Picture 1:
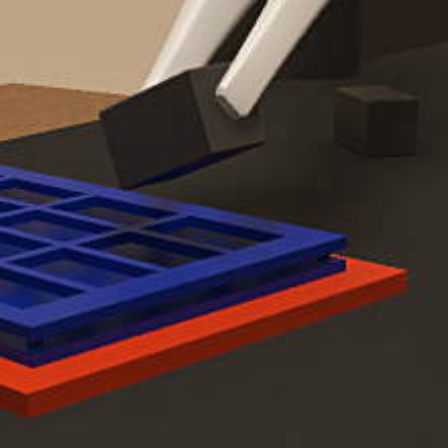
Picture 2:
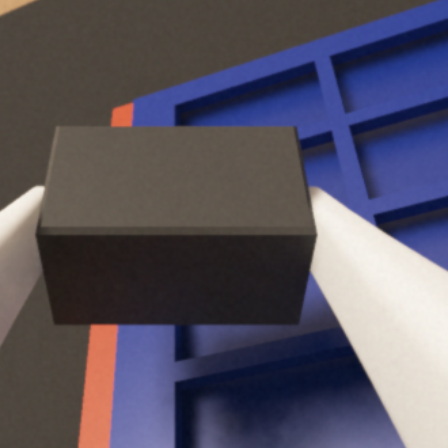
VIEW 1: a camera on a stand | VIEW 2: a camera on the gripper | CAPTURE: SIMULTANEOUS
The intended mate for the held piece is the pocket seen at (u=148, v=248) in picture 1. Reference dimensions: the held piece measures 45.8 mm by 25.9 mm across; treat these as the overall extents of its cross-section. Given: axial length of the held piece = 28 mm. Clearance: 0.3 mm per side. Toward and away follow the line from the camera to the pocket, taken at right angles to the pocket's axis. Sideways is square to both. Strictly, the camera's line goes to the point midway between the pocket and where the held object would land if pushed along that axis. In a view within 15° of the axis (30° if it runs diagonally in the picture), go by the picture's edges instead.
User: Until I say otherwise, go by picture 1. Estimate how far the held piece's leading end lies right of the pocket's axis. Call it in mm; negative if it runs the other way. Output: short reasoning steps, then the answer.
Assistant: Leading end at [192, 168], pocket at [148, 248]
Gap along the axis ≈ 27.7 mm
Pushed straight in, it lands at [192, 248]
Its miss has a component of 43.8 px right
Scale that way ≈ 2.95 px/mm
Offset = 43.8 / 2.95 = 14.8 mm
Final answer: +14.8
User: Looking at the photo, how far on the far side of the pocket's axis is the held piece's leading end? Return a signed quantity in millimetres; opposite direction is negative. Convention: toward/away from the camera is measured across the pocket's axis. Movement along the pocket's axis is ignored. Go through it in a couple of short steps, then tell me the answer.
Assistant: Picture 1: leading end at [192, 168], pocket at [148, 248]
Picture 2: leading end at [176, 270], pocket at [266, 289]
Let g be the gap along the axis, d the offset away from picture 1's camera, and s the offset to the right in picture 1
s ≈ 14.8 mm
In picture 1 it looks 26.6 mm out along the axis: 0.97 g + 0.25 d = 26.6
In picture 2 it looks 12.0 mm out along the axis: 0.59 g - 0.73 d - 0.33 s = 12.0
Solving: g = 27.6 mm, d = -0.8 mm
Final answer: -0.8
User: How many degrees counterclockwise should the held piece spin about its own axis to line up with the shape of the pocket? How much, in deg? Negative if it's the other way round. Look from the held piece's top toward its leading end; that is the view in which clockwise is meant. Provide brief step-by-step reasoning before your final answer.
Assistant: Across its leading end, its midline runs from [150, 184] to [238, 149]
Matched to the pocket, that would run from [150, 184] to [238, 149]
So it's rolled about 0°
Final answer: 0
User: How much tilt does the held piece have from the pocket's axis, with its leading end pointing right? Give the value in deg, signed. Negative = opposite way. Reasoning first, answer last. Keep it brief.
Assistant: Leading end at [192, 168]
20 mm back along its center line: [175, 110]
If it were straight, that would be at [193, 107]
The difference has a component of 17.0 px left
At about 3.04 px/mm, that's 17.0 / 3.04 = 5.6 mm
Its top leans asin(5.6 / 20) = 16° that way, so its leading end points right
Final answer: +16
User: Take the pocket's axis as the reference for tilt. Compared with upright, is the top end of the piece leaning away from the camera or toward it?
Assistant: away
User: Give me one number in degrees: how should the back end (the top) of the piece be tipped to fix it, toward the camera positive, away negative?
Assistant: +16°
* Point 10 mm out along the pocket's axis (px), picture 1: [148, 220]
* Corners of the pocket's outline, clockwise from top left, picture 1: [74, 244], [129, 230], [225, 253], [170, 268]
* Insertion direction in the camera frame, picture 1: [0.03, 0.94, 0.35]
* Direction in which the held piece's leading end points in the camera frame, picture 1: [0.29, 0.96, 0.05]
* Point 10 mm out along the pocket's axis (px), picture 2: [252, 265]
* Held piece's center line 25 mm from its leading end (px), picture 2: [176, 185]
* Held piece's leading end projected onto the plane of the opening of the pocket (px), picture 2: [223, 337]
